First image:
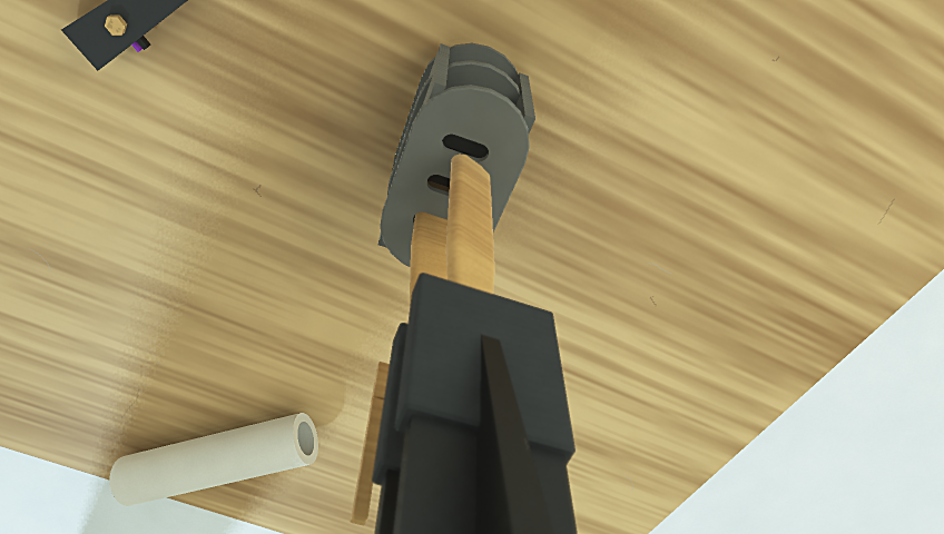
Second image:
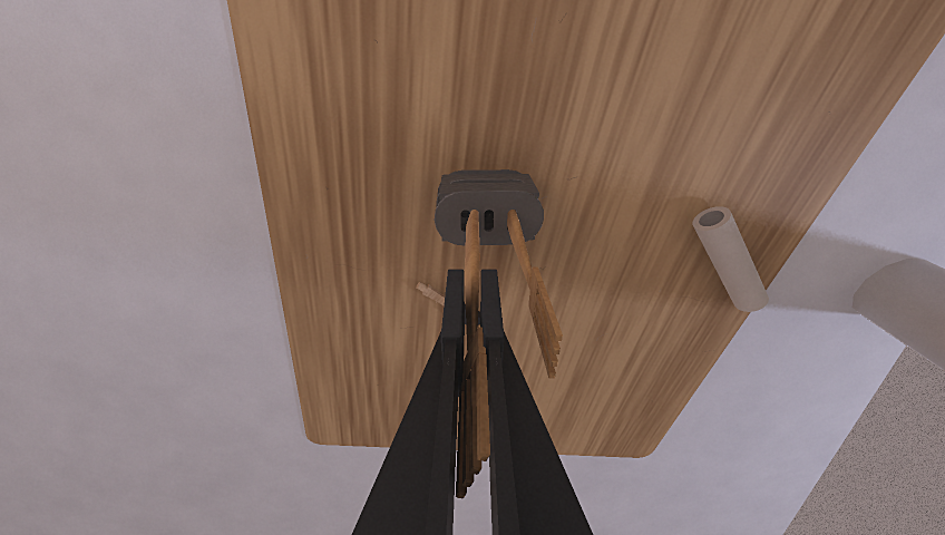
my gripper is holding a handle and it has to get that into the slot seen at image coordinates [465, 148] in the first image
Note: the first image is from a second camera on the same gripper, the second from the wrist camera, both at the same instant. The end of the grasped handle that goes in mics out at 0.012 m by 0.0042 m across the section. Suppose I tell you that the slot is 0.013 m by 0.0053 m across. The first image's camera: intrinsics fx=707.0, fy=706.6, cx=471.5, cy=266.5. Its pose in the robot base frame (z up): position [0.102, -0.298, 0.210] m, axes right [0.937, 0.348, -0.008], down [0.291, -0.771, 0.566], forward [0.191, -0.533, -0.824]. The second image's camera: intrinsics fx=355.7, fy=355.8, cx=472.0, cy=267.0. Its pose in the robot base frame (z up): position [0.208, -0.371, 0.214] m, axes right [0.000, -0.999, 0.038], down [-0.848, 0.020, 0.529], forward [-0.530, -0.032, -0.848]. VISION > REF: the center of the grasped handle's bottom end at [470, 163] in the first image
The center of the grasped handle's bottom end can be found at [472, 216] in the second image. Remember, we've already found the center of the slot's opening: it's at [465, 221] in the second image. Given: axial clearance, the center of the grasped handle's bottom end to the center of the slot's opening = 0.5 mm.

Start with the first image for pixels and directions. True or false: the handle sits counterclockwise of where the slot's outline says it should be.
False.

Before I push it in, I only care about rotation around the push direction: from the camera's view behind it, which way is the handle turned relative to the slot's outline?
Clockwise

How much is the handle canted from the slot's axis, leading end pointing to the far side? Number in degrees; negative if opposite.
2

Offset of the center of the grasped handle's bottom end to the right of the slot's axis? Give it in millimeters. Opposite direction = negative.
1.6

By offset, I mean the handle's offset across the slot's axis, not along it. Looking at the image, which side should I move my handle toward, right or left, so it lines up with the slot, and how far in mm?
Left, 1.6 mm

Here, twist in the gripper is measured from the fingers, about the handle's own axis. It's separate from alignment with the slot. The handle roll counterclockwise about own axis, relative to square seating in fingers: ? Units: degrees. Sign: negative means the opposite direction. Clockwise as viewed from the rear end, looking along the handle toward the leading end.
-18

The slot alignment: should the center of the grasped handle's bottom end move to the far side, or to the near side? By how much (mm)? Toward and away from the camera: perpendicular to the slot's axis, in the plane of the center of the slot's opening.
Near side, 4.3 mm

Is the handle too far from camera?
Yes
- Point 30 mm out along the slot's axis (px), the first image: [463, 203]
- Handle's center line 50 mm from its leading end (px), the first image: [470, 262]
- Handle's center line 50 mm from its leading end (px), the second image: [472, 266]
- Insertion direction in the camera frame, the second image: [-0.04, -0.53, 0.85]
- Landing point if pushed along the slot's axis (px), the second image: [472, 216]
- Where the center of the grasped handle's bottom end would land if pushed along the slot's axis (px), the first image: [470, 163]
